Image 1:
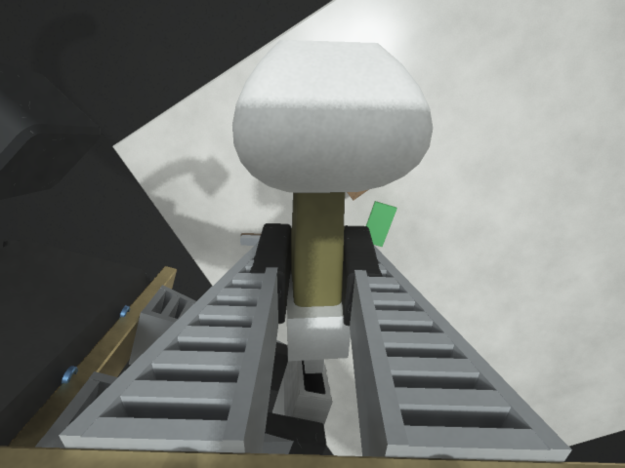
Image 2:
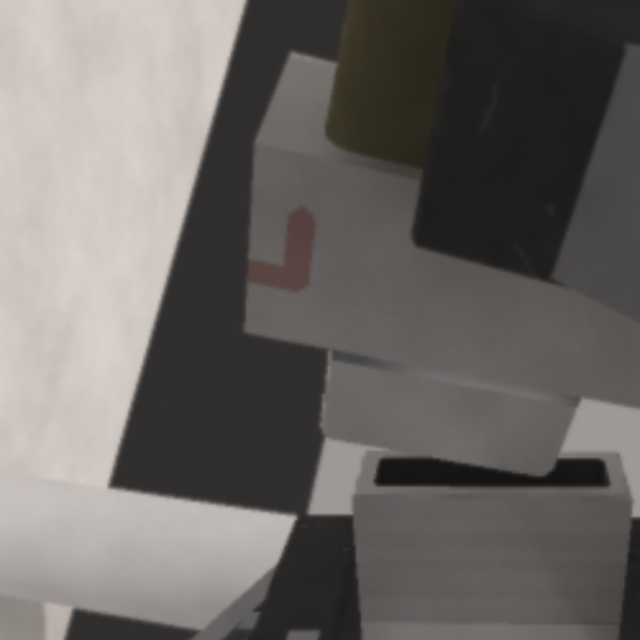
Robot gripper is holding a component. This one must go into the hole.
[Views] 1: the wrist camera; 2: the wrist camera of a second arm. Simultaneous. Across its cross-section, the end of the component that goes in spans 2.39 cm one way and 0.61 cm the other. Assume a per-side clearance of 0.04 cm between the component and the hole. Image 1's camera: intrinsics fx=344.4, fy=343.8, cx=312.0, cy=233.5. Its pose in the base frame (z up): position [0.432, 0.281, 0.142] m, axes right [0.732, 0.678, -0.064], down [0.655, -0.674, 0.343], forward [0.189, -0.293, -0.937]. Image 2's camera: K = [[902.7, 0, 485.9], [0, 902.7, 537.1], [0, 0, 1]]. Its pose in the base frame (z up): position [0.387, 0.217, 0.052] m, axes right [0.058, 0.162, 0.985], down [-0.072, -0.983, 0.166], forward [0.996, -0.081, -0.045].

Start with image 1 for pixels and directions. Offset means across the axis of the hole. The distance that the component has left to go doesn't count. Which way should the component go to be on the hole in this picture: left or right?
right

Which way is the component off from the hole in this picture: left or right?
left

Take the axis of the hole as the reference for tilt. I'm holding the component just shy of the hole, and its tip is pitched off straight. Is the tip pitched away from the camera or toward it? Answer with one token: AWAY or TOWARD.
AWAY

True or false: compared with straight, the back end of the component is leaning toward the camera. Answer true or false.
true

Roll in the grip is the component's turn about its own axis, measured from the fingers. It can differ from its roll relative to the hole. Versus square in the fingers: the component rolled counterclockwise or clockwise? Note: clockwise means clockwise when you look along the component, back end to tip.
counterclockwise

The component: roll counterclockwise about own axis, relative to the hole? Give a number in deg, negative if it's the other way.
2

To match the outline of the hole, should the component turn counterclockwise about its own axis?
no

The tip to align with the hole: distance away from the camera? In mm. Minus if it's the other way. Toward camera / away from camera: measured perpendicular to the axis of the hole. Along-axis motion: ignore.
-5

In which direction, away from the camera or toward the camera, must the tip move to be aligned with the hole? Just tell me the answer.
toward

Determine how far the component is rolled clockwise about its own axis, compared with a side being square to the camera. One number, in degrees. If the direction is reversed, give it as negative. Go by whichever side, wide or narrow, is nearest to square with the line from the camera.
-6

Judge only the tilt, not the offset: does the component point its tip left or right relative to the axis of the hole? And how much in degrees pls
right, 11°

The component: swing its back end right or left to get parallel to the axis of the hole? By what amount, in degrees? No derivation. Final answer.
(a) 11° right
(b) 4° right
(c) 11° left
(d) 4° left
a
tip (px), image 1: [311, 346]
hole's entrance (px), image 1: [311, 366]
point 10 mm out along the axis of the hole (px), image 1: [320, 341]
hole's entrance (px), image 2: [492, 472]
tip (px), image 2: [438, 439]
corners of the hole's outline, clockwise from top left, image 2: [379, 456], [604, 458], [612, 488], [372, 486]
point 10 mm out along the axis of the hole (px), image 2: [493, 383]
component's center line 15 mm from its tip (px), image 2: [470, 317]
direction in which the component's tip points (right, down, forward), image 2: [-0.23, 0.66, 0.71]
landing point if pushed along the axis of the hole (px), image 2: [438, 475]
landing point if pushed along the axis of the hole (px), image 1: [308, 356]

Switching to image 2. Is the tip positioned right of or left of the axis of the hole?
left
